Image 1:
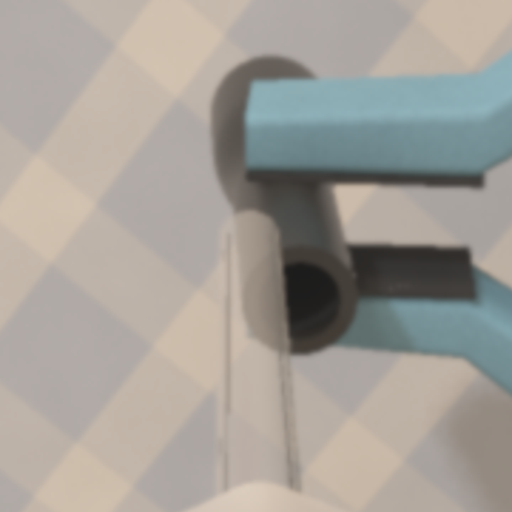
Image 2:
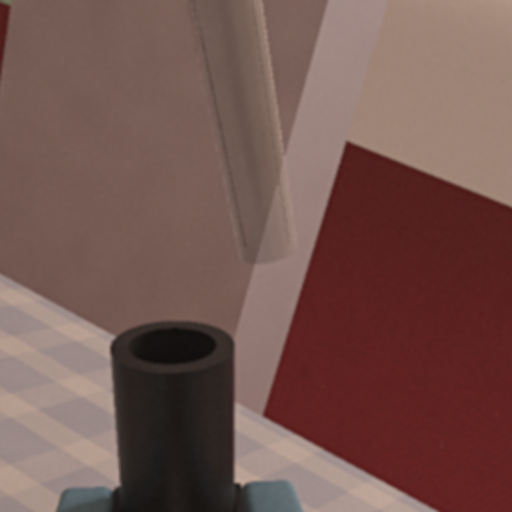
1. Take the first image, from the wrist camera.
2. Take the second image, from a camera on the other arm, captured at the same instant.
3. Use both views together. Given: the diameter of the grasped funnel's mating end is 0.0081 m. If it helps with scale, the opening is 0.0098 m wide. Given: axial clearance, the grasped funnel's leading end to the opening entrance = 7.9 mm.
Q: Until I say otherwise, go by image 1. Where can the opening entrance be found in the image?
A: [299, 301]
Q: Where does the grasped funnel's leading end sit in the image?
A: [249, 236]
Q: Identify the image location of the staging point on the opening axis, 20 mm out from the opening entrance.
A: [311, 376]
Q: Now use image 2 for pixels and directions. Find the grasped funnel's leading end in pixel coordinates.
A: [268, 252]
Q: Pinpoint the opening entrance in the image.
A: [172, 345]
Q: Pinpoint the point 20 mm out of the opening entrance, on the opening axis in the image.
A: [165, 160]
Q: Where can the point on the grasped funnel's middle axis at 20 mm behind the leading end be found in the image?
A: [234, 63]
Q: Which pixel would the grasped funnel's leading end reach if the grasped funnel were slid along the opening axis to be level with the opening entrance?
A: [267, 319]
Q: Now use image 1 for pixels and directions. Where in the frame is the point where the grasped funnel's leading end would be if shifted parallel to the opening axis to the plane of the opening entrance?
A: [246, 210]
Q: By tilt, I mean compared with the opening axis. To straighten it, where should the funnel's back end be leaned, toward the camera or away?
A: It should be leaned toward the camera.
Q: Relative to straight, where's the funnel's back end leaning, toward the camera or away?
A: It's leaning away from the camera.
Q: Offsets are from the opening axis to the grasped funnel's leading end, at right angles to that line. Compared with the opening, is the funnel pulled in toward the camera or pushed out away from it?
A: Pulled in
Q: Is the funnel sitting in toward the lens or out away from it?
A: in
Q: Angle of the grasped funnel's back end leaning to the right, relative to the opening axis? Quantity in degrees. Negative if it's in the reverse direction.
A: -3
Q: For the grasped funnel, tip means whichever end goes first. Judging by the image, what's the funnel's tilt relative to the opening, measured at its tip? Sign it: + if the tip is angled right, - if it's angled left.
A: 3°
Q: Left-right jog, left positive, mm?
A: -5 mm
